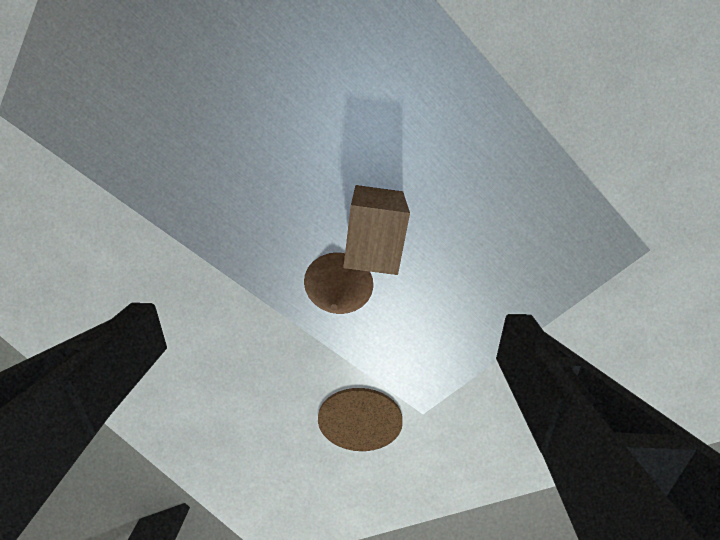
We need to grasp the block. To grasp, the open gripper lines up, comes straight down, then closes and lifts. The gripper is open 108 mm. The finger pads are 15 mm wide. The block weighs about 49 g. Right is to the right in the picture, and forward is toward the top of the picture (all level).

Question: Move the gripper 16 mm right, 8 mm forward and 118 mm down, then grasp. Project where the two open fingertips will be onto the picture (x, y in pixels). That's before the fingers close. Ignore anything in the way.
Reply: [289, 206] and [466, 209]

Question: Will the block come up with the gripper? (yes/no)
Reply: yes

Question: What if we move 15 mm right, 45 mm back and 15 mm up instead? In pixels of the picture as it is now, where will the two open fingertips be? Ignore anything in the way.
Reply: [214, 465] and [537, 479]

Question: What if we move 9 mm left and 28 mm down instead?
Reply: [178, 284] and [451, 292]

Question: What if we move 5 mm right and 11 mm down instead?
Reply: [194, 308] and [504, 317]

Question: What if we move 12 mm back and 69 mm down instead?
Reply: [242, 267] and [452, 273]
